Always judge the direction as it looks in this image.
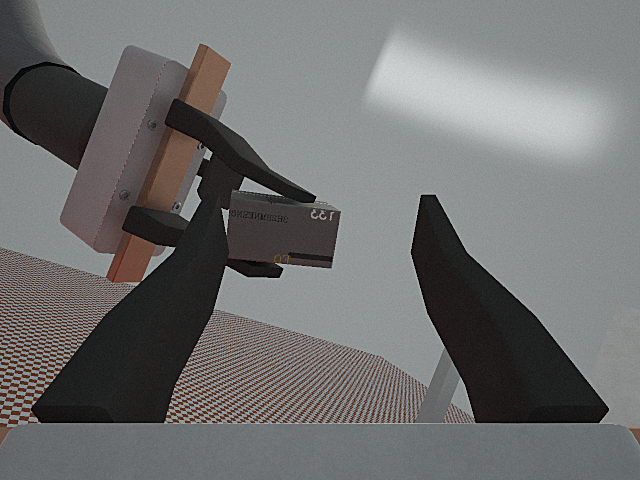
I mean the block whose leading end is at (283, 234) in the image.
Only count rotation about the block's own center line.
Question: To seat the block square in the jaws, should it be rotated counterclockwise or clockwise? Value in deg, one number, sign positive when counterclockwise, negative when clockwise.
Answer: -16
